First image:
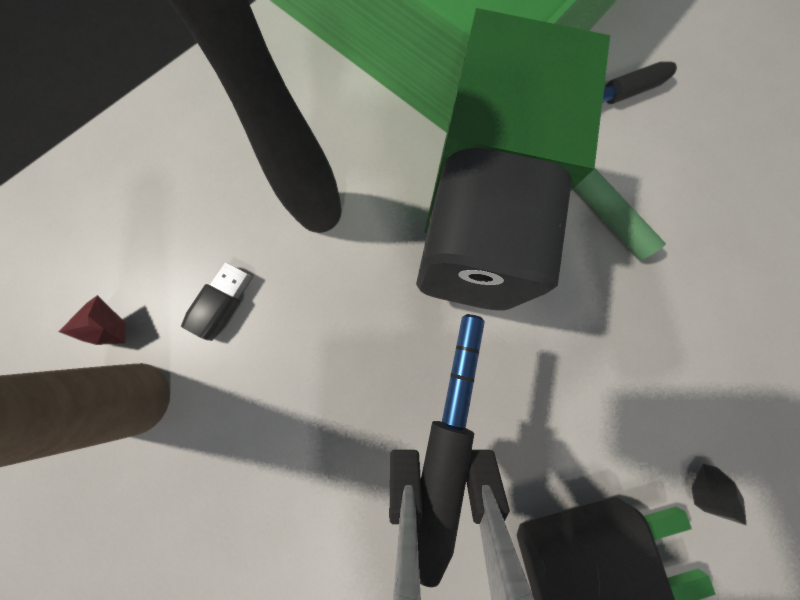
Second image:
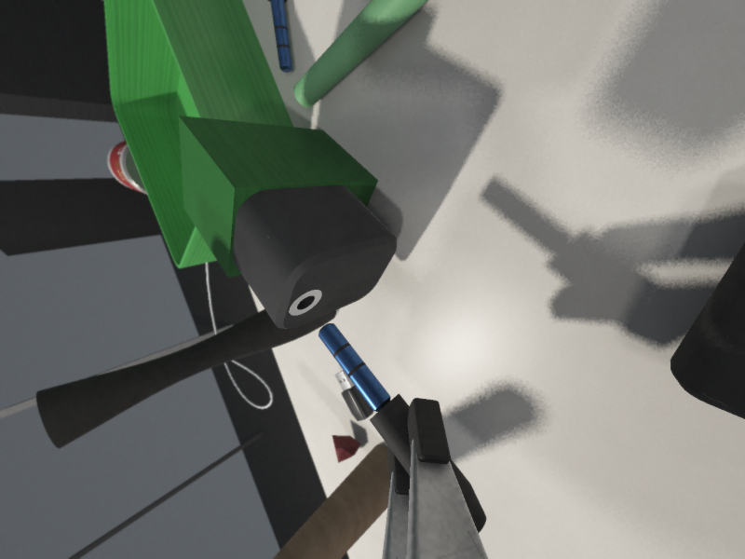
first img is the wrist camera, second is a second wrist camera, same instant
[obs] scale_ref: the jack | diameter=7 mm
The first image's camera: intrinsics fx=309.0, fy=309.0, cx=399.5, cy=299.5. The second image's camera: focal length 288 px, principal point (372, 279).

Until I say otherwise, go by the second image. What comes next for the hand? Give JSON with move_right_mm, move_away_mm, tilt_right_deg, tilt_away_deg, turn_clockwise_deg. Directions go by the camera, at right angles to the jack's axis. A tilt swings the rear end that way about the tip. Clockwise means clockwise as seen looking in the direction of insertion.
{"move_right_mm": 0.0, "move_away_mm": 0.0, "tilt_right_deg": 0, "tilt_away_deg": 0, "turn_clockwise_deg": 0}
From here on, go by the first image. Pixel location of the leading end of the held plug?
(473, 316)
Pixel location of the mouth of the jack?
(480, 277)
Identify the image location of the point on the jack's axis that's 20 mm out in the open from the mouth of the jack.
(468, 347)
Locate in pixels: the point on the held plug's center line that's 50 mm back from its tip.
(437, 510)
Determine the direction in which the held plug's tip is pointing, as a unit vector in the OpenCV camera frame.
[0.22, -0.96, 0.17]
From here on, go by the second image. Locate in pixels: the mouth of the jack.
(306, 302)
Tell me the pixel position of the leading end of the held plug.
(324, 327)
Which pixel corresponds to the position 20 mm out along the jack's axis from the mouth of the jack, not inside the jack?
(340, 349)
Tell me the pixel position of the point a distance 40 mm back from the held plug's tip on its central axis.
(407, 437)
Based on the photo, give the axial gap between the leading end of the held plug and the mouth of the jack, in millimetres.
11.3 mm
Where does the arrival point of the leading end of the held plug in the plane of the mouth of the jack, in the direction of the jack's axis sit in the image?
(306, 302)
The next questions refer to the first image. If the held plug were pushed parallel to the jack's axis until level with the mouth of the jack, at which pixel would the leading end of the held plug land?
(480, 277)
